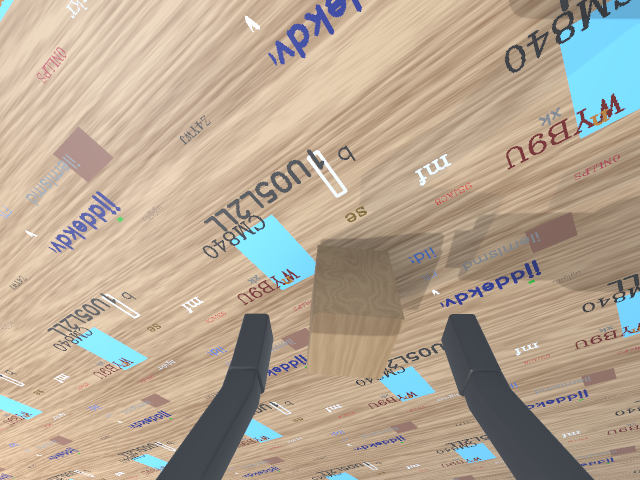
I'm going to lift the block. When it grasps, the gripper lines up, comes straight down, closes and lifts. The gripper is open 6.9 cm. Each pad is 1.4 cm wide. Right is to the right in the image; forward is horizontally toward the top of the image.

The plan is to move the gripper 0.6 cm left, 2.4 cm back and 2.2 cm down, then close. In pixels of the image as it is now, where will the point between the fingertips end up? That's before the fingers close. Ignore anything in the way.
(339, 321)

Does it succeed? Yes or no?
Yes

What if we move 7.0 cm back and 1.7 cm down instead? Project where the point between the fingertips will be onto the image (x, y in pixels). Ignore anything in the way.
(346, 379)

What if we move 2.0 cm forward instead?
(361, 291)

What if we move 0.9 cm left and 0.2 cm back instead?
(334, 330)

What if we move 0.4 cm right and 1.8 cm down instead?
(364, 294)
